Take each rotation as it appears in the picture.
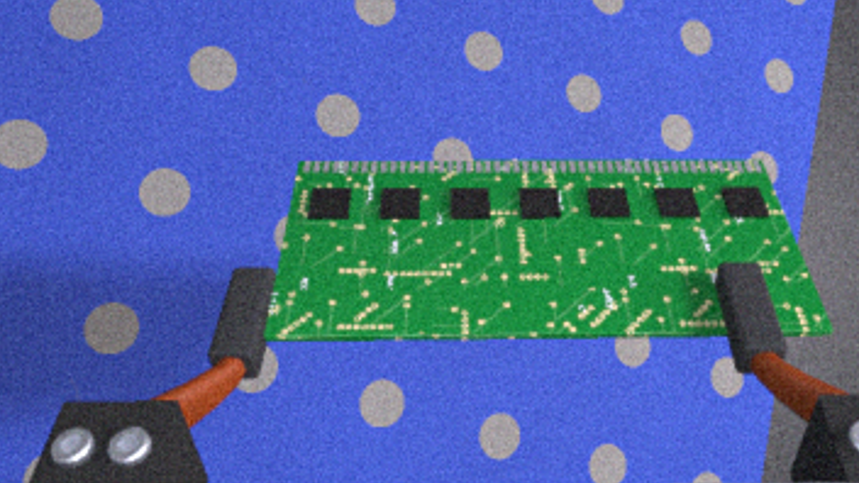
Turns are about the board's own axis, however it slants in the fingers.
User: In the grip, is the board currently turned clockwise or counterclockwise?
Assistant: Clockwise
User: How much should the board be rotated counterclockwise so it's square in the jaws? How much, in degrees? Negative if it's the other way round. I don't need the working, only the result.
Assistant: +2
